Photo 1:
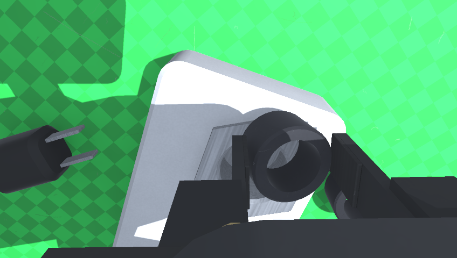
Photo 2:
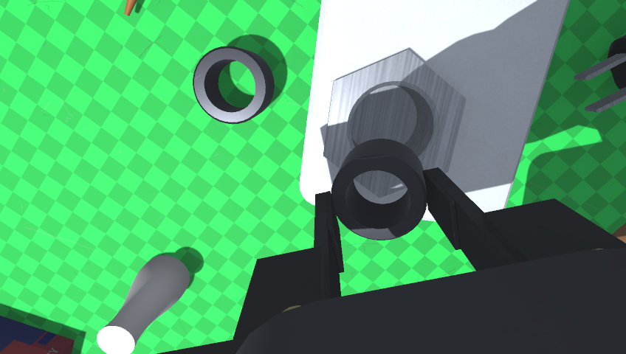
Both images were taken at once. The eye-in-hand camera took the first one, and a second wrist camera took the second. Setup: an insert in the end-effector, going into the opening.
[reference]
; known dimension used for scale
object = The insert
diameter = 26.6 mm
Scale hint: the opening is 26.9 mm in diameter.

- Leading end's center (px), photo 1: [275, 146]
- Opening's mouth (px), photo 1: [254, 172]
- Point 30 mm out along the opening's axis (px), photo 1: [260, 225]
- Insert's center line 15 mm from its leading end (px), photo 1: [292, 165]
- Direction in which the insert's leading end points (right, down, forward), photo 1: [-0.22, -0.35, 0.91]
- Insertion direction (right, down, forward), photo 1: [0.01, -0.39, 0.92]
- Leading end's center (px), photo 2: [381, 178]
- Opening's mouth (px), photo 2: [392, 128]
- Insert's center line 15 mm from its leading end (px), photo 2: [377, 198]
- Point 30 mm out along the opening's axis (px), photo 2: [416, 148]
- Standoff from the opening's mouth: 5.1 mm
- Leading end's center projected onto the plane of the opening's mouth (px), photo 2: [378, 174]
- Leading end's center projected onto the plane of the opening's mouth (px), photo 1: [273, 139]
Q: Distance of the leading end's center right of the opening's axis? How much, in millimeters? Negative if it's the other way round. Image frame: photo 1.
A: 9.6
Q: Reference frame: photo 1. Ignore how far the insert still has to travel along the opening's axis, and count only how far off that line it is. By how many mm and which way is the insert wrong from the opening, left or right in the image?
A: 9.6 mm right
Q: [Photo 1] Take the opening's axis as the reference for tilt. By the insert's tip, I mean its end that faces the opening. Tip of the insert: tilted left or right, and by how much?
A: Left by 14°
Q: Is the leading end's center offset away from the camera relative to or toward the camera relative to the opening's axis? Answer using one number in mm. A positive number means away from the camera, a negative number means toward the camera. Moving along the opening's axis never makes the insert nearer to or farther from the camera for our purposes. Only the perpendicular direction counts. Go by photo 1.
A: -12.6
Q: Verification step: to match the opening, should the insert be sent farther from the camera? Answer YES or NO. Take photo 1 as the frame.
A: YES
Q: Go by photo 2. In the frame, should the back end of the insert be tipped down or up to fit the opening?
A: up
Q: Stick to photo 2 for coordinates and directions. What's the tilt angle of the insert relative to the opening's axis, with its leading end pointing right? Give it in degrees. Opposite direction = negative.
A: 12
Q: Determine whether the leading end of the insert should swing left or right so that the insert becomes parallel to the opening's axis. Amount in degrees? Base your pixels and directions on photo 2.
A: Left, 12°
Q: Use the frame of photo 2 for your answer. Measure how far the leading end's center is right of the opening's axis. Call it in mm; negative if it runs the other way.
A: -3.6
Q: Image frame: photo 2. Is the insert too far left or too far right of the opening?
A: left
